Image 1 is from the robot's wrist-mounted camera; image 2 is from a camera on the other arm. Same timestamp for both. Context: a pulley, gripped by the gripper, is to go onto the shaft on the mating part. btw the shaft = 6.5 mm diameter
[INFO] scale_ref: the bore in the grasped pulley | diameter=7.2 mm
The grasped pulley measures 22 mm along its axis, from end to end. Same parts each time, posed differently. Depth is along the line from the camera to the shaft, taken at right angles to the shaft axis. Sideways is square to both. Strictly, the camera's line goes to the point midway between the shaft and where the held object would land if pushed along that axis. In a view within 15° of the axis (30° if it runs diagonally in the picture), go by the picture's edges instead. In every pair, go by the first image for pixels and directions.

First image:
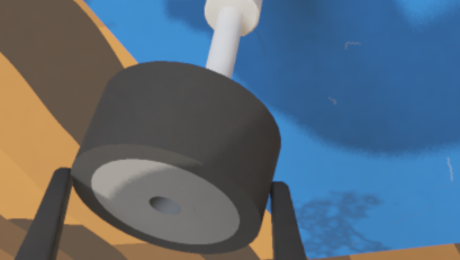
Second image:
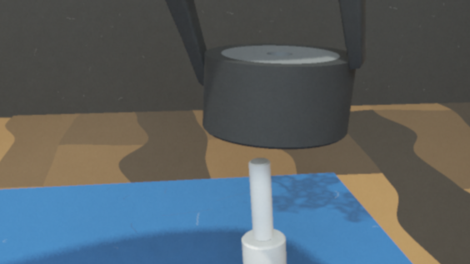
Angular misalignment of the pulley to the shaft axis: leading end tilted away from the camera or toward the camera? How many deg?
Toward, 6 deg

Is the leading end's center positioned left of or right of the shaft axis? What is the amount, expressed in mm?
Left, 3.3 mm

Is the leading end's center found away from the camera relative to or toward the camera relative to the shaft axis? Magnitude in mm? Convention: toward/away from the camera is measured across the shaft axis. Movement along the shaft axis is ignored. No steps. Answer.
Away, 3.4 mm

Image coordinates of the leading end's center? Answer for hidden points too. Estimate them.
(191, 126)

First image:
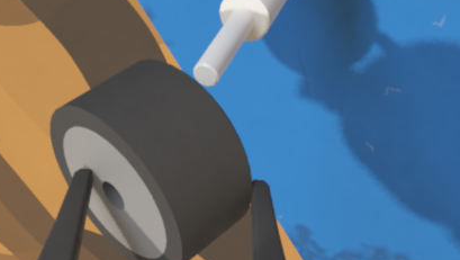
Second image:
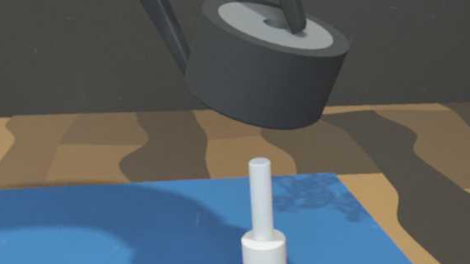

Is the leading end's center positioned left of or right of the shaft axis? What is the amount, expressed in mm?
Right, 5.1 mm

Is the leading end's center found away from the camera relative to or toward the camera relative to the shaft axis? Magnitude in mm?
Away, 3.0 mm

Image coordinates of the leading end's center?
(186, 145)

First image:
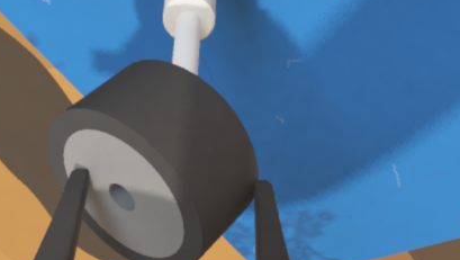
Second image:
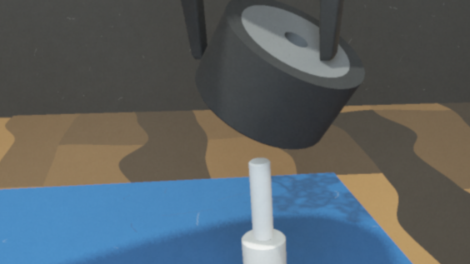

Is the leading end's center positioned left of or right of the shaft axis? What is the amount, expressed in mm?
Right, 1.0 mm

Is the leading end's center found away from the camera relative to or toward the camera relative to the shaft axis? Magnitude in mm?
Away, 3.7 mm

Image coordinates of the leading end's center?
(183, 143)

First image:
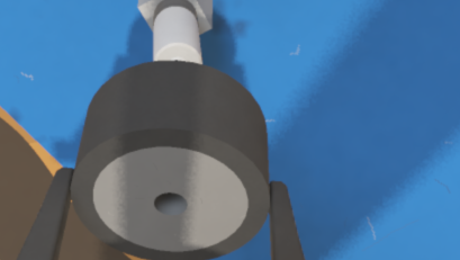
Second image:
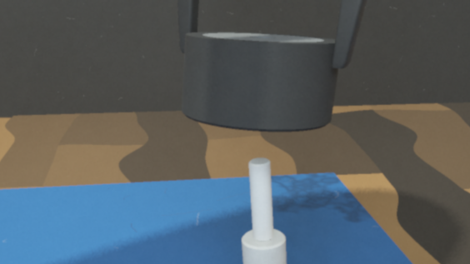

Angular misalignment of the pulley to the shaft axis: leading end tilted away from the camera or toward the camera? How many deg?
Toward, 9 deg

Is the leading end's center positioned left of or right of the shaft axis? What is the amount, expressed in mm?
Left, 1.1 mm

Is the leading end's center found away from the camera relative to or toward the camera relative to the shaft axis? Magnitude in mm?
Toward, 4.3 mm

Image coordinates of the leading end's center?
(176, 134)

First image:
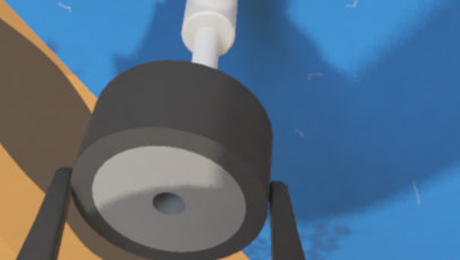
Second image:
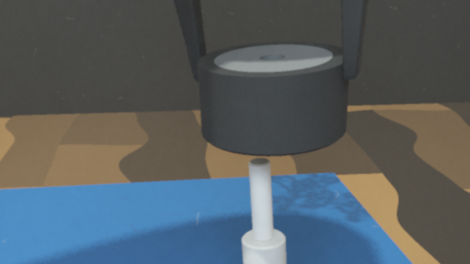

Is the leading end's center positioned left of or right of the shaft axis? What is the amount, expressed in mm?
Left, 2.9 mm

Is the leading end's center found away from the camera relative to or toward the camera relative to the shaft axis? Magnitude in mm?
Away, 3.4 mm

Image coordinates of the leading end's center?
(183, 135)
